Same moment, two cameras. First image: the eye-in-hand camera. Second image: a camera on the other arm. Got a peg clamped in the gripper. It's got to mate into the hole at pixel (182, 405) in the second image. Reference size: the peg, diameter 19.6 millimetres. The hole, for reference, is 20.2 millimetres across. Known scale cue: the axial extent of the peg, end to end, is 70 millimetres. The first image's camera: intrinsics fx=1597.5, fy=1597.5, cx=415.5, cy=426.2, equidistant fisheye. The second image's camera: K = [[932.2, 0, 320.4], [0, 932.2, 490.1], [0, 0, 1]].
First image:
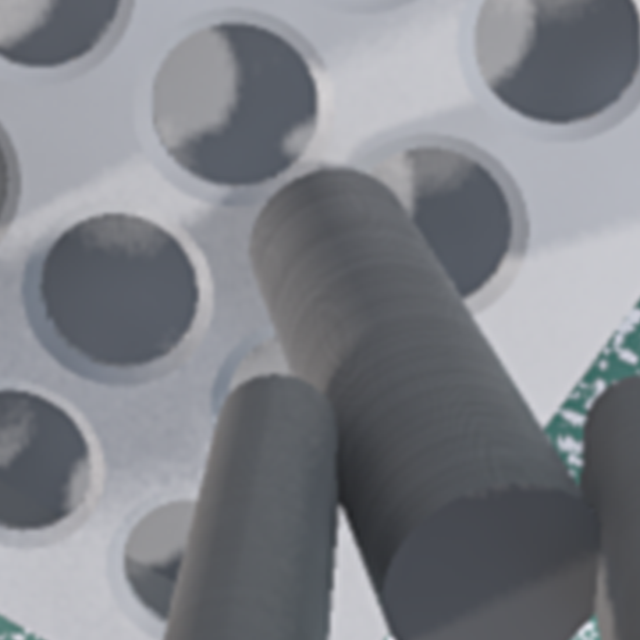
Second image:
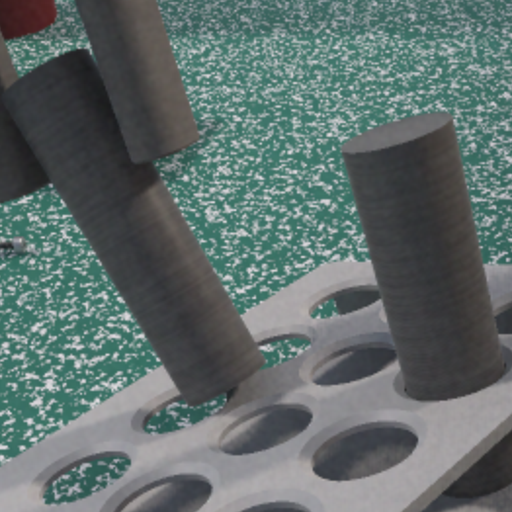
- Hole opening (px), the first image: (428, 231)
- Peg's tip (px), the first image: (330, 245)
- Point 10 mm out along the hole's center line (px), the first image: (429, 255)
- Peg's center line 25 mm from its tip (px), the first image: (377, 339)
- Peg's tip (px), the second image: (226, 383)
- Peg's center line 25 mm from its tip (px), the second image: (166, 280)
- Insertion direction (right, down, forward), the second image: [0.28, 0.82, 0.50]
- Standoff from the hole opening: 2.9 mm
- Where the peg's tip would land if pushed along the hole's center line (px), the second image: (231, 394)
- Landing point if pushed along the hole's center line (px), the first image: (332, 239)

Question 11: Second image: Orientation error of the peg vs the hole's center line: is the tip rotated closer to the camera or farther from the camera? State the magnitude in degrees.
13° closer

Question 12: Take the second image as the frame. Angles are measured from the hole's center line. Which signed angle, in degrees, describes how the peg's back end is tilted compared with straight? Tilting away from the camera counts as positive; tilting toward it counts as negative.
+13°

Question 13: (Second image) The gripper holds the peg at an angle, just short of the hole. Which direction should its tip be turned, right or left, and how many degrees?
Left, 9 degrees

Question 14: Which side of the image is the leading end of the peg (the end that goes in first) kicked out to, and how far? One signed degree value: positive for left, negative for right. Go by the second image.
-9°

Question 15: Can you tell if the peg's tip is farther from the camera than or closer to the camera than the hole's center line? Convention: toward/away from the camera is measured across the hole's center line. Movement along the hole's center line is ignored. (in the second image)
Closer

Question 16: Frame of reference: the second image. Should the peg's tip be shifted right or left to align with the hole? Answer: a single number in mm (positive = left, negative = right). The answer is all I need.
10.9

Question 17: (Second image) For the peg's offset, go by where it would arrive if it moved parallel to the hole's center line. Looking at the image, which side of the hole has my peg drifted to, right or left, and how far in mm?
Right, 10.9 mm

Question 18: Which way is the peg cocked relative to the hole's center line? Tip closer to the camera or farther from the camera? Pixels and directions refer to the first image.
Closer

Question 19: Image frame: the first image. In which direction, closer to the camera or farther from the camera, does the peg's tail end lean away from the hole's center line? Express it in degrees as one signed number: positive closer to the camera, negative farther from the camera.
-7

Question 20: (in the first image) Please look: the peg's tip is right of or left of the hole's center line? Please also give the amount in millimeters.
11.5 mm left

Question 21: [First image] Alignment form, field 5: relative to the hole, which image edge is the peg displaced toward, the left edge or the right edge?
Left edge

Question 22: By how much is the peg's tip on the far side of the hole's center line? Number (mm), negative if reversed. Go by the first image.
1.8
